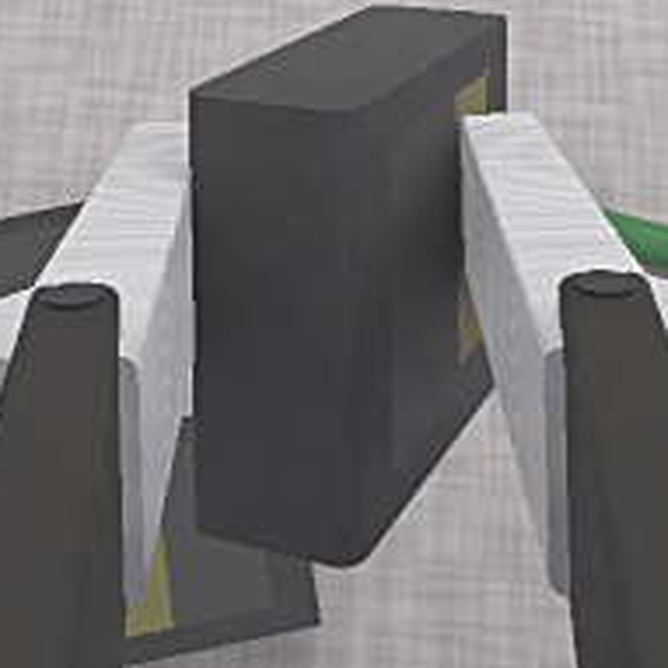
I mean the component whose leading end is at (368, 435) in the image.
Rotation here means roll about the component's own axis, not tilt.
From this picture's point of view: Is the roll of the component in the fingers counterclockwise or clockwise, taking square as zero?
clockwise
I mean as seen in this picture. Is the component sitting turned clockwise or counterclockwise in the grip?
clockwise
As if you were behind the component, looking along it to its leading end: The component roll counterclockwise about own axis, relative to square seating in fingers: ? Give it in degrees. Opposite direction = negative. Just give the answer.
-24
